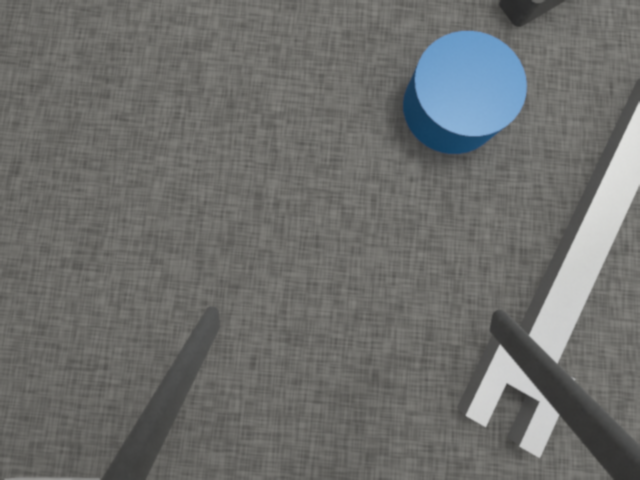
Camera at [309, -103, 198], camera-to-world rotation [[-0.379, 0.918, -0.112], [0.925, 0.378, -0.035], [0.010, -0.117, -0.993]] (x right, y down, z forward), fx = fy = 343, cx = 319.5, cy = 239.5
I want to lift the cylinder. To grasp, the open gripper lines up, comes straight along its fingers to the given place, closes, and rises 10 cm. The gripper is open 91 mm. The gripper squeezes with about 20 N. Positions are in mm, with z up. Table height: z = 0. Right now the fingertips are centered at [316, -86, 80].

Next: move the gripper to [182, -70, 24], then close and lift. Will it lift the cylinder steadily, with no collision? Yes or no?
Yes

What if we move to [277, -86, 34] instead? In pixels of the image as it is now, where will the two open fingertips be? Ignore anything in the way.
[280, 231] and [467, 233]

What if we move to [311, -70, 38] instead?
[282, 310] and [480, 312]

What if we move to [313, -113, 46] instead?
[189, 277] and [395, 279]

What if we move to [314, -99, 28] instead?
[228, 291] and [414, 293]
